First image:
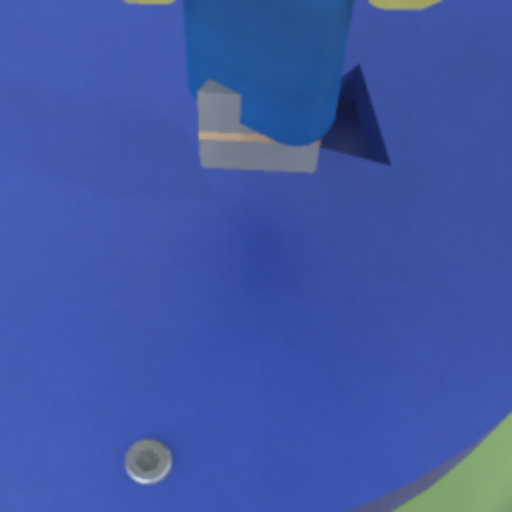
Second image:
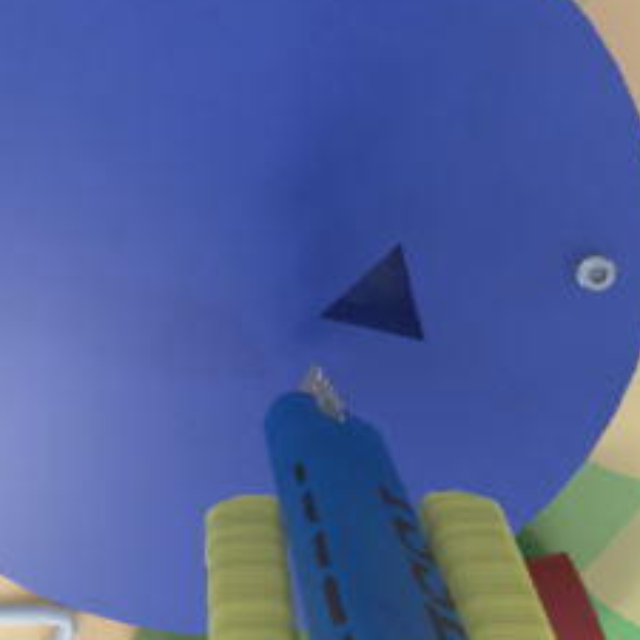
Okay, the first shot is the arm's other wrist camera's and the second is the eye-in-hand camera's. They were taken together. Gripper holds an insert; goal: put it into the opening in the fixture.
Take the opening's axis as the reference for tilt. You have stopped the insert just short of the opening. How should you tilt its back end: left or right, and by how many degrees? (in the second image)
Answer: Left, 4°
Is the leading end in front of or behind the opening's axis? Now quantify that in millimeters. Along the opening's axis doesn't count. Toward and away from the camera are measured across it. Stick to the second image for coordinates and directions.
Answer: 6.8 mm behind
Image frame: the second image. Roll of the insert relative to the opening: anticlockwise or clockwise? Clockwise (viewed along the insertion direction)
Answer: Anticlockwise
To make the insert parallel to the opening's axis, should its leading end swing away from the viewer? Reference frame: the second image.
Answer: No
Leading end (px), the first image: (258, 145)
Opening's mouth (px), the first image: (340, 120)
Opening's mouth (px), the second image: (381, 301)
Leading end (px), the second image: (315, 411)
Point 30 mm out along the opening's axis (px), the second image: (444, 477)
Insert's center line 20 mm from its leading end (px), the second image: (351, 520)
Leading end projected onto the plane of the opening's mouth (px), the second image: (307, 371)
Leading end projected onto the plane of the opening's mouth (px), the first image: (258, 193)
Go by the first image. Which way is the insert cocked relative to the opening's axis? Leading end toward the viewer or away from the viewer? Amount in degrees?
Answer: 8° toward
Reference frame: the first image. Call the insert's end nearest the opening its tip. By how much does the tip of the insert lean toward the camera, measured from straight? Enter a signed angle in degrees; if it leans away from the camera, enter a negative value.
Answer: 8°
